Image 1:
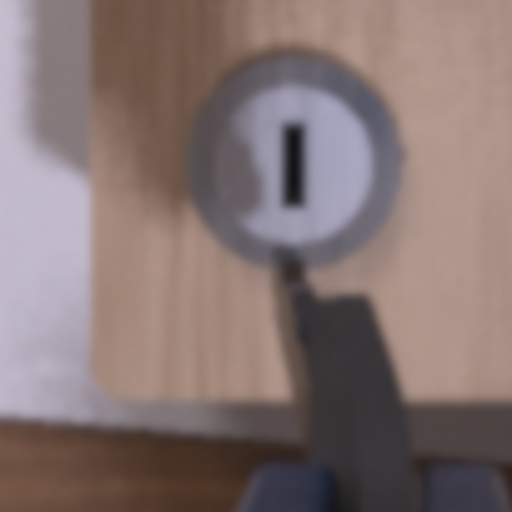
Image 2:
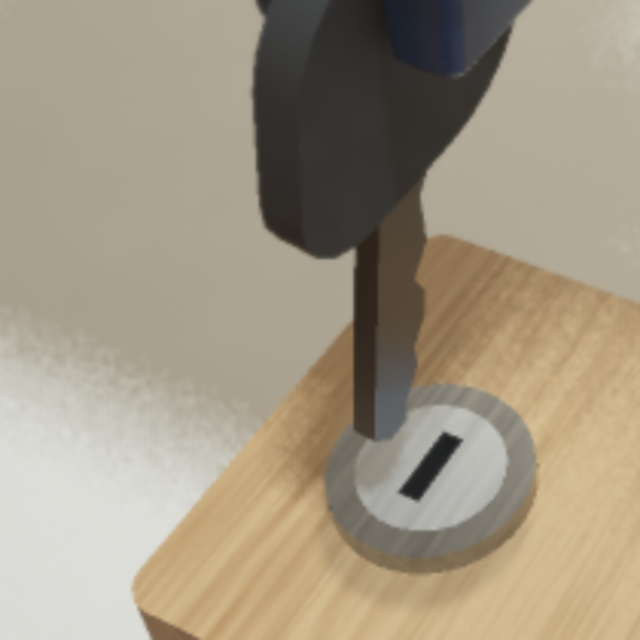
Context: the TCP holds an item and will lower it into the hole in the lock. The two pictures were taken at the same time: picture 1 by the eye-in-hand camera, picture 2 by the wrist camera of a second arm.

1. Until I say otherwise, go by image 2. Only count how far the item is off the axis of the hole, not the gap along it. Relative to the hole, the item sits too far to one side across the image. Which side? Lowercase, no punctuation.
left
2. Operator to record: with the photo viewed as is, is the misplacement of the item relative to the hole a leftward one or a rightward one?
Leftward
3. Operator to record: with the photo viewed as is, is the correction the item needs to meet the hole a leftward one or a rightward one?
Rightward
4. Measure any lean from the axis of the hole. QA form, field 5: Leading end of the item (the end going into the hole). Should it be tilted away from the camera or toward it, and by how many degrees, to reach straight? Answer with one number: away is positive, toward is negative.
-7°
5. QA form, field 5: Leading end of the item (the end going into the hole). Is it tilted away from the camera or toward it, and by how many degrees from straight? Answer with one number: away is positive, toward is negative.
7°
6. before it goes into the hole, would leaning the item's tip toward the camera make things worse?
no
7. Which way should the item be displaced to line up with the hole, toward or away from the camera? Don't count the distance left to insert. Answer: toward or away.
away
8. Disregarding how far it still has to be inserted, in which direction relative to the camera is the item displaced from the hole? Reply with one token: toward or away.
toward
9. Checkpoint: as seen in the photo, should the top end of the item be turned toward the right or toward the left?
left
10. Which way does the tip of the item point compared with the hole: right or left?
Left
